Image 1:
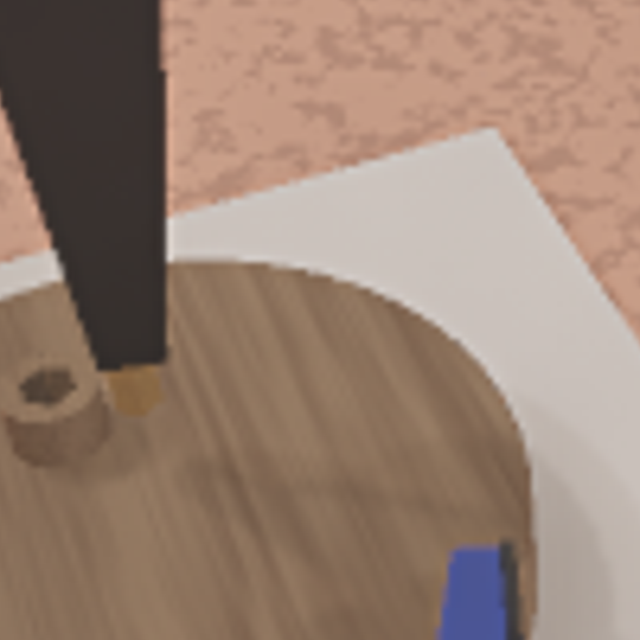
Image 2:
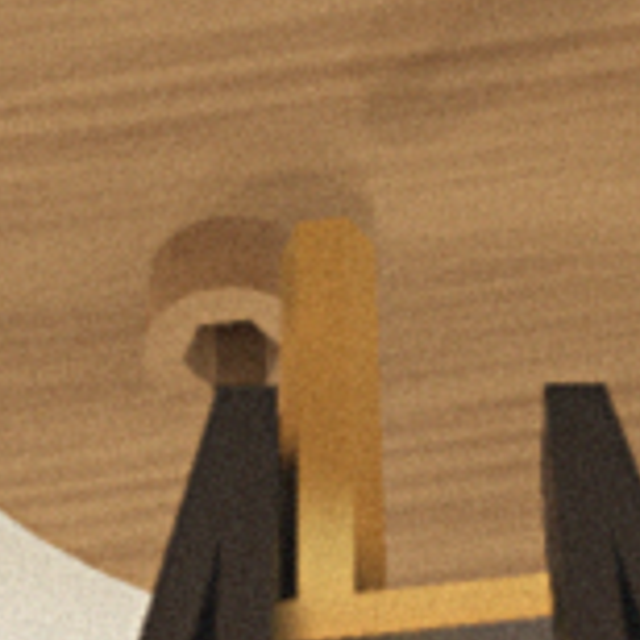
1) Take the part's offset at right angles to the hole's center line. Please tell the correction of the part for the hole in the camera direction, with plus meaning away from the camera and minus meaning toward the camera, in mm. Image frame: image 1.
+8 mm
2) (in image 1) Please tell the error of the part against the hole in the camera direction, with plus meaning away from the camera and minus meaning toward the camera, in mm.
-8 mm
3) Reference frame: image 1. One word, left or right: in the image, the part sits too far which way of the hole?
right
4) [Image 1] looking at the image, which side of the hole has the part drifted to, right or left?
right
